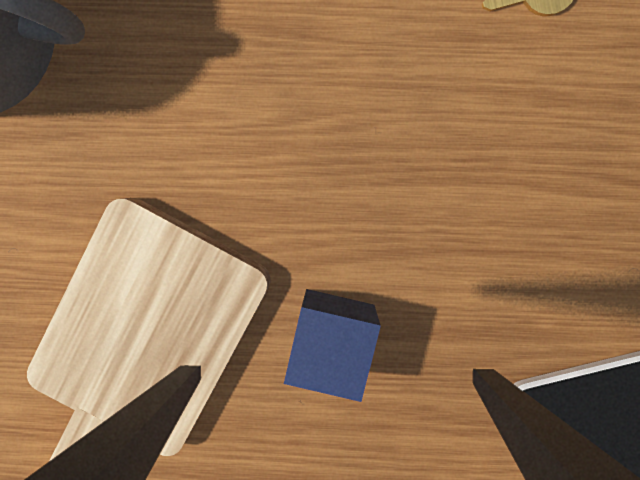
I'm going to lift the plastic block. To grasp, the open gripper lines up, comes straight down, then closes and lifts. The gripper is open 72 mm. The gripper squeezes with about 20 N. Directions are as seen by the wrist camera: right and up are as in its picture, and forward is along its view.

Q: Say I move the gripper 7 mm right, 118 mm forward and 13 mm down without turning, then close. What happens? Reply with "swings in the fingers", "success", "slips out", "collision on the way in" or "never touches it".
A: success

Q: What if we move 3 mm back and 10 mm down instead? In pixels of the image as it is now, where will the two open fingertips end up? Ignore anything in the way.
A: (198, 413) and (476, 417)

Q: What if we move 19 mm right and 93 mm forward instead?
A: (290, 319) and (454, 321)
